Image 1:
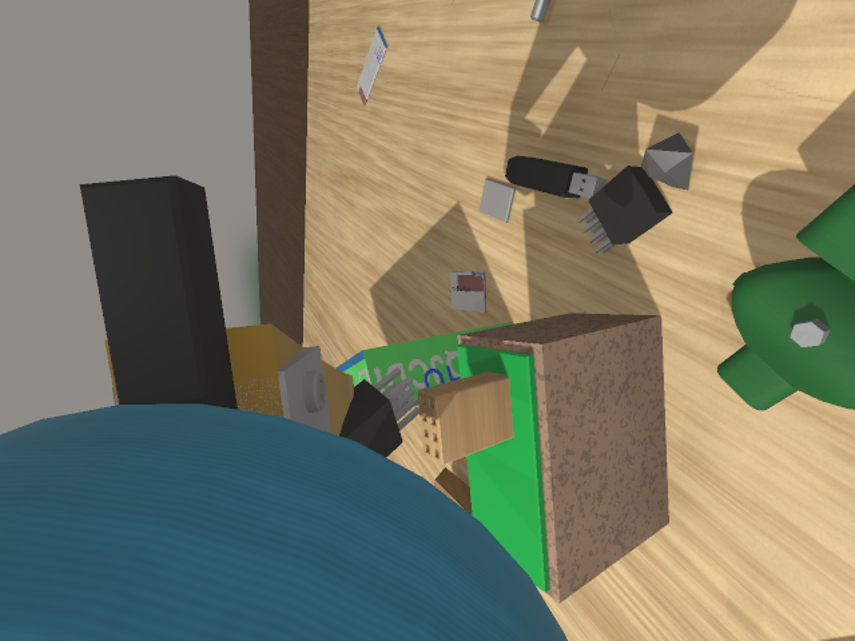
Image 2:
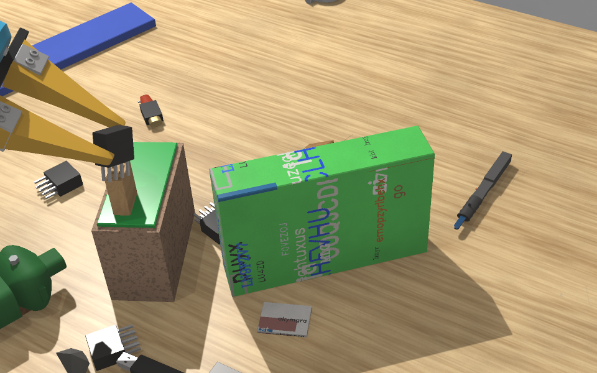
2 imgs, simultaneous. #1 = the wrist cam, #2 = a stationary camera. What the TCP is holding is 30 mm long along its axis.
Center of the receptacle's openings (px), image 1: (429, 427)
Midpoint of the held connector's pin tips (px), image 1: (409, 390)
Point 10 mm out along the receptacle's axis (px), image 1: (400, 436)
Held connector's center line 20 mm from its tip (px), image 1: (357, 434)
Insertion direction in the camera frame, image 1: [0.84, -0.14, 0.53]
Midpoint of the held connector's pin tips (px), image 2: (116, 177)
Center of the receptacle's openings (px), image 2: (117, 169)
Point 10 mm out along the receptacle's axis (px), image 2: (114, 157)
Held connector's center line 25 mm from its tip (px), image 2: (113, 137)
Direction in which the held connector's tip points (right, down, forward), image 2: [0.02, 0.95, 0.30]
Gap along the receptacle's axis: 4 mm
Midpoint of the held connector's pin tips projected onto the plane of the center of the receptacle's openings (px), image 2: (117, 182)
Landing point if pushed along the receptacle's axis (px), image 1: (420, 387)
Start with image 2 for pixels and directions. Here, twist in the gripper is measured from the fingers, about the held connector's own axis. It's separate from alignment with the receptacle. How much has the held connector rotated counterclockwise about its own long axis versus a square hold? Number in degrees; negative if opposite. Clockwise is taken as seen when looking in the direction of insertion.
-28.3
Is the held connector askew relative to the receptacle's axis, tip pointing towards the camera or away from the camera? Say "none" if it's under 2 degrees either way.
Towards
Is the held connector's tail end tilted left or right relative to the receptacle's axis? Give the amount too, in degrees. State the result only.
Right, 8.6 degrees
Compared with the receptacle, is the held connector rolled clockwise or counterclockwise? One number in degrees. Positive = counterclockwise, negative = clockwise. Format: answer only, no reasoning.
-28.5
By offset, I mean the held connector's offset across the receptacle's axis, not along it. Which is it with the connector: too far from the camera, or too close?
Too close to the camera, 12 mm.
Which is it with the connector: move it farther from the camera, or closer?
Move it farther from the camera, 12 mm.
